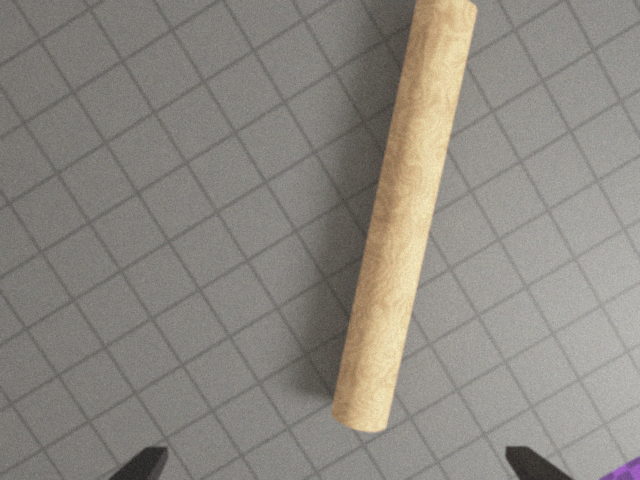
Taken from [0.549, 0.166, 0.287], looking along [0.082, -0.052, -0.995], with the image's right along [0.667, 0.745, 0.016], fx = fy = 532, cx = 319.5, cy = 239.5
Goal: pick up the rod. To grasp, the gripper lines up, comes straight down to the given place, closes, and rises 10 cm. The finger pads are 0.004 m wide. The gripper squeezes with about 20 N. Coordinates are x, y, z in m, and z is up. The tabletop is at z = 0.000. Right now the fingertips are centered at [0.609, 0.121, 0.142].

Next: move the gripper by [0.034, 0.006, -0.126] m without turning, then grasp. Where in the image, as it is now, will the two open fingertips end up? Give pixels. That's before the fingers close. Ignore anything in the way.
[285, 373] and [468, 373]

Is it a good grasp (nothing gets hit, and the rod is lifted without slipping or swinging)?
Yes.
